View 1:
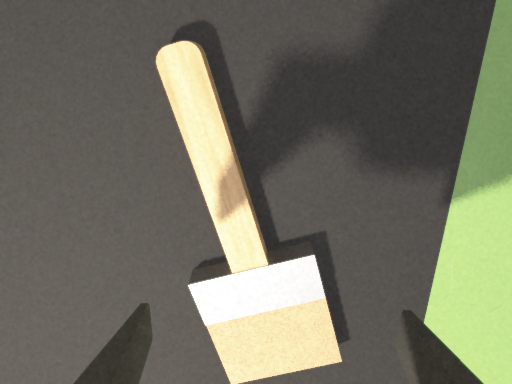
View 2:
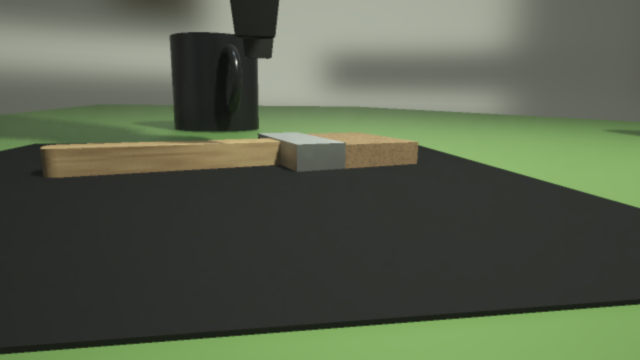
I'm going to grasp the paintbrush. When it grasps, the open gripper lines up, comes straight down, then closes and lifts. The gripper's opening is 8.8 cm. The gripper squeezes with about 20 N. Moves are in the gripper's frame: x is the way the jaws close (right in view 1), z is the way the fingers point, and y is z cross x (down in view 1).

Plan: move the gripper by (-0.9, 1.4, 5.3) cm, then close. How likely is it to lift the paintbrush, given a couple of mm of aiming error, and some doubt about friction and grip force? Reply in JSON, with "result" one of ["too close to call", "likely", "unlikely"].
{"result": "likely"}

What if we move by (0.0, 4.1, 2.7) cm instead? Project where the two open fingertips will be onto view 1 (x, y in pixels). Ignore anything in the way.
(173, 349) and (361, 354)

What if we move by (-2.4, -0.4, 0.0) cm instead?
(81, 310) and (332, 316)

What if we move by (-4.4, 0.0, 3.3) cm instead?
(69, 265) and (271, 271)

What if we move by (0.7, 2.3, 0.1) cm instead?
(173, 368) and (404, 373)

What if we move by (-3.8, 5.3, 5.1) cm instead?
(113, 330) and (277, 334)

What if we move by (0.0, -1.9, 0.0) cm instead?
(146, 275) and (408, 282)

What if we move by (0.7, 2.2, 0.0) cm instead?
(173, 366) and (405, 372)

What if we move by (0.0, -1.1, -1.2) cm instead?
(138, 318) and (417, 325)
